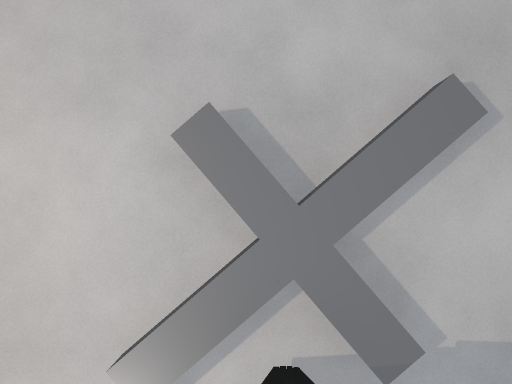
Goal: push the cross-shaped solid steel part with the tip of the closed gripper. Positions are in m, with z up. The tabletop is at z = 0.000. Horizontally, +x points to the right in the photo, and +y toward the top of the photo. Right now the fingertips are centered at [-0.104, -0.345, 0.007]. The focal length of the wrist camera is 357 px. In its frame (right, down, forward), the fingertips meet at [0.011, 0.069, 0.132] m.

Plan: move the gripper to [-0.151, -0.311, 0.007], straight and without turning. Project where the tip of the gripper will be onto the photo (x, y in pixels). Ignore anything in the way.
[160, 286]

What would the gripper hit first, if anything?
The cross-shaped solid steel part
